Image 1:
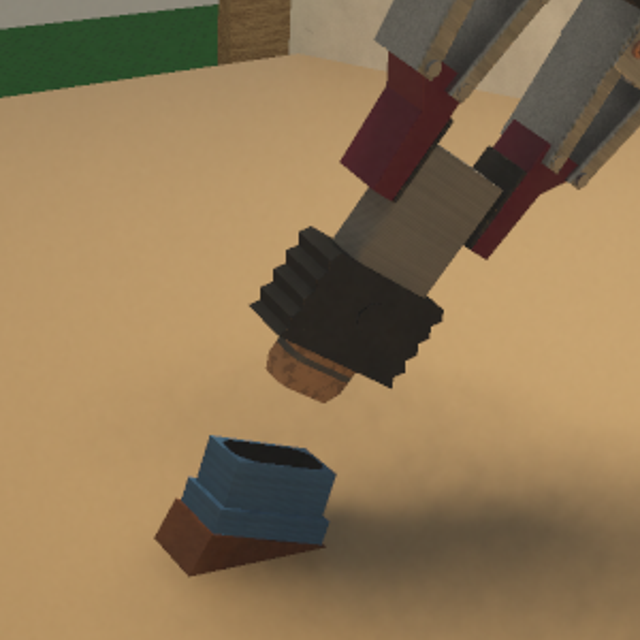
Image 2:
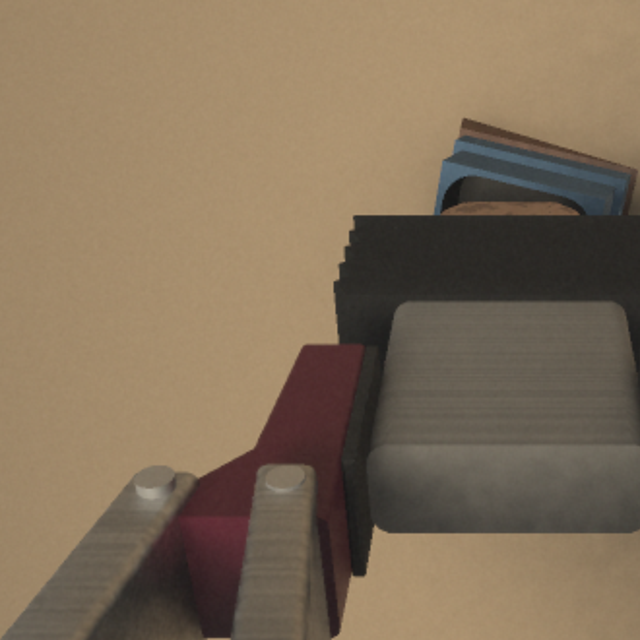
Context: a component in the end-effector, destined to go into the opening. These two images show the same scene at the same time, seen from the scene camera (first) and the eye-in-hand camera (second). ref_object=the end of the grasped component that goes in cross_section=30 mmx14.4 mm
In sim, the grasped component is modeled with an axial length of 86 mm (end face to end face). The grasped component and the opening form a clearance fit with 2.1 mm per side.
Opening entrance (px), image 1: (273, 454)
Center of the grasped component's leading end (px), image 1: (295, 385)
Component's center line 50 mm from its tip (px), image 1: (387, 257)
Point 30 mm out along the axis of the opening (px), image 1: (301, 367)
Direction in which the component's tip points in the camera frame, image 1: [-0.56, 0.78, 0.29]
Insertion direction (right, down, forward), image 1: [-0.29, 0.90, 0.32]
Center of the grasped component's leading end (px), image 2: (509, 229)
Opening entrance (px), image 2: (513, 227)
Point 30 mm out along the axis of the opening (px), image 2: (479, 259)
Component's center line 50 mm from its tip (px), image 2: (509, 354)
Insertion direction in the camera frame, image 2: [0.23, -0.34, 0.91]
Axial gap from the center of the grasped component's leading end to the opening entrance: 22.4 mm
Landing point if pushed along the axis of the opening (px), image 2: (533, 208)
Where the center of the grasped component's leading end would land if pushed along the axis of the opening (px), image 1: (275, 449)
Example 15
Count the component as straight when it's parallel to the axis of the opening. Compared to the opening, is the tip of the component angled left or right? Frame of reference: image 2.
Left.
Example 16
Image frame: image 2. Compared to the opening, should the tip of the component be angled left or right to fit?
Right.
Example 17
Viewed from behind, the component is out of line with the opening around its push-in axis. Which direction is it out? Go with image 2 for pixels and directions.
Counterclockwise
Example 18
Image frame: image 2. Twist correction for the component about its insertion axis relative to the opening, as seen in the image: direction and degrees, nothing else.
clockwise 10°
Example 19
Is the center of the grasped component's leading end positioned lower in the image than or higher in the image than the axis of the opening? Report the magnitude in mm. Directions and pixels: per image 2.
Higher, 4.5 mm
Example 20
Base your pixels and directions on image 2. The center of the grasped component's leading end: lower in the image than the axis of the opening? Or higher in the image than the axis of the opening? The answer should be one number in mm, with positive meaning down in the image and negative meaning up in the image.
-4.5
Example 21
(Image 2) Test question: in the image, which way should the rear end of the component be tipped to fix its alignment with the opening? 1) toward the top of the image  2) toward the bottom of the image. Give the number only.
1
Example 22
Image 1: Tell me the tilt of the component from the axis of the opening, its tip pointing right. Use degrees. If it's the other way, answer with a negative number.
-17
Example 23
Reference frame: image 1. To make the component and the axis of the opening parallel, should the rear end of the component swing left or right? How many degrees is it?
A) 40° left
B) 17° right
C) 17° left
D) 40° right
C
